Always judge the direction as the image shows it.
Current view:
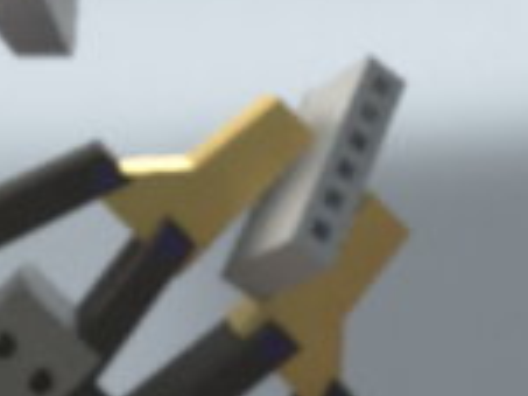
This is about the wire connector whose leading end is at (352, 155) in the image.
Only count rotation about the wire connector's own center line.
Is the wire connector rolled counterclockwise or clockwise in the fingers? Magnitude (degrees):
Counterclockwise, 11.6°
